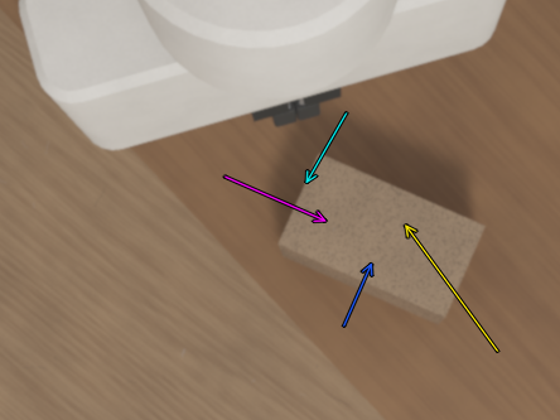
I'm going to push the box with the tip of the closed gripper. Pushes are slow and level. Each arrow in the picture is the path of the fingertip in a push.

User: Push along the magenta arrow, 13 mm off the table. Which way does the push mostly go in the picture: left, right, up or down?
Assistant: right

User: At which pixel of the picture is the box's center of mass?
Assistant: (380, 241)

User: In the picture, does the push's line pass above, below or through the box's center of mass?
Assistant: Through it

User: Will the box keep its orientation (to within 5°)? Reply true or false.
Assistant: true
